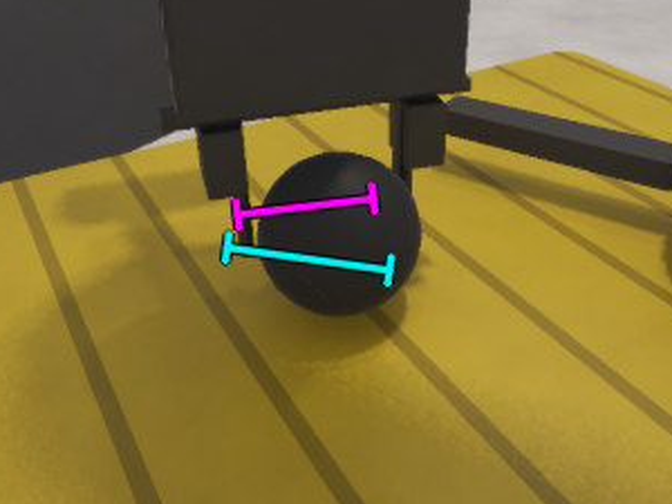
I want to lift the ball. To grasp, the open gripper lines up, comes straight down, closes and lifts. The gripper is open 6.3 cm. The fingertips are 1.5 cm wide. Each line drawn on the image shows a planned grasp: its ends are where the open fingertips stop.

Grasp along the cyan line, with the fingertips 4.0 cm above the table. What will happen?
A finger catches its edge, and pushes it aside.
